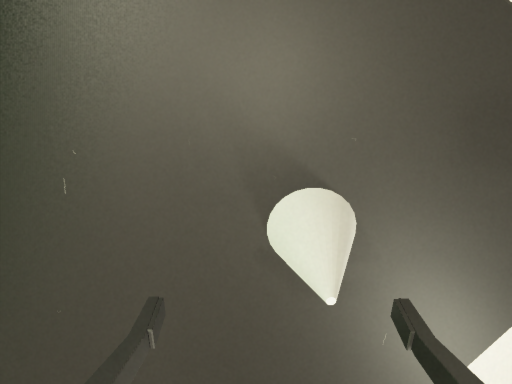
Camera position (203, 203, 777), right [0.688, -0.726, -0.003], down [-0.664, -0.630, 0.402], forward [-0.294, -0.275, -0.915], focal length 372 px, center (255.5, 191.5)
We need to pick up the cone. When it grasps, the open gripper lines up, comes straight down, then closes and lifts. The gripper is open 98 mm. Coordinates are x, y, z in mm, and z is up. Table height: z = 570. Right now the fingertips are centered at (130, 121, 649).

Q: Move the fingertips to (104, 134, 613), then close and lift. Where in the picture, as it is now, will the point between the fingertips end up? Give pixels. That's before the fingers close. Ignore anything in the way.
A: (221, 274)

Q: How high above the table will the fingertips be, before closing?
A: 43 mm

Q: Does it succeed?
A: No.

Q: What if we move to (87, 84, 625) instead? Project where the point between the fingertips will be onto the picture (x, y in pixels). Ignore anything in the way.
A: (268, 357)
